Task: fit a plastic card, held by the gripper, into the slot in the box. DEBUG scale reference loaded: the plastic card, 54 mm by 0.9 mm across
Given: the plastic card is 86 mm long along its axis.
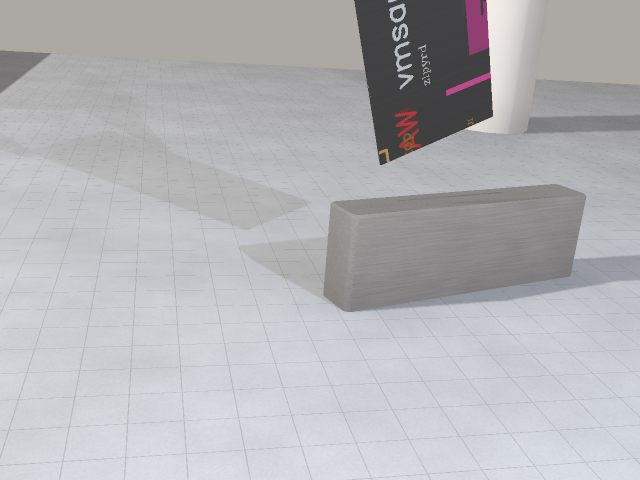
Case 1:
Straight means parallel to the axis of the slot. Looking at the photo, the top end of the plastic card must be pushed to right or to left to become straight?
right
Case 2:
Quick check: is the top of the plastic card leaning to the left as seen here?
Yes.
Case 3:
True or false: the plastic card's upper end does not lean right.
true
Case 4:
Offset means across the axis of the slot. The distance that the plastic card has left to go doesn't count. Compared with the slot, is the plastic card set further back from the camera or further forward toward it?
Further forward
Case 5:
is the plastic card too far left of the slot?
yes
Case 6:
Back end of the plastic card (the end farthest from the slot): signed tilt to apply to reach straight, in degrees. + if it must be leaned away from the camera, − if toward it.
17°
